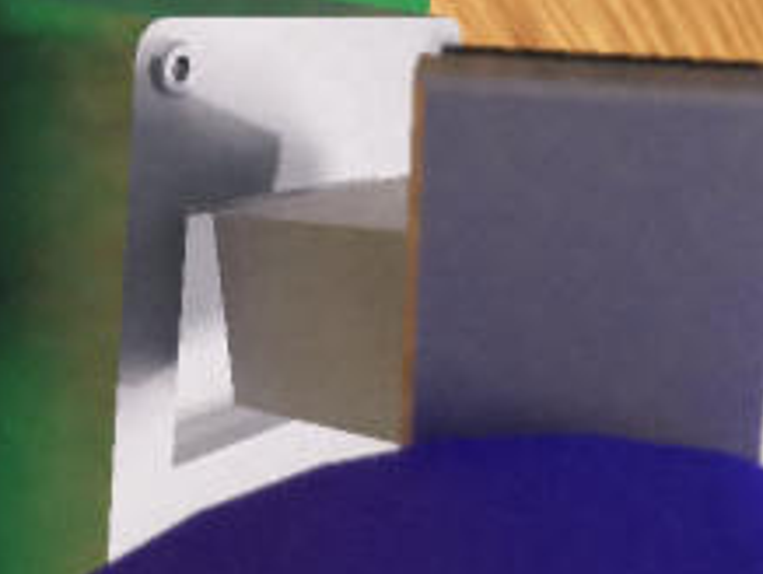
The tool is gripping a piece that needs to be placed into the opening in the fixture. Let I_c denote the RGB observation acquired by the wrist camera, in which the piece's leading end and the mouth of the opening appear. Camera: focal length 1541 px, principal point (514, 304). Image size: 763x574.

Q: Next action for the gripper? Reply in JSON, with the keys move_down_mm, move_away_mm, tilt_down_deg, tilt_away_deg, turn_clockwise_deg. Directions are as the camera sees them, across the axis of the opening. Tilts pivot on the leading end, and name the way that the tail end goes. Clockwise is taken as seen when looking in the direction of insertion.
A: {"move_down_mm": 4.9, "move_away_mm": 6.0, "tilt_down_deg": 4, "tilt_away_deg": 18, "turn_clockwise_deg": 5}
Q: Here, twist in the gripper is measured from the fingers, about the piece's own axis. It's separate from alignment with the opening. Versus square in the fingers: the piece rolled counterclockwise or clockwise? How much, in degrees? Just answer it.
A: 1° counterclockwise
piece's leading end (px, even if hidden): (323, 283)
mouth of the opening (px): (281, 311)
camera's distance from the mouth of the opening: 20.8 cm
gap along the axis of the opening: 9.0 mm
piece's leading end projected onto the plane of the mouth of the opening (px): (266, 269)
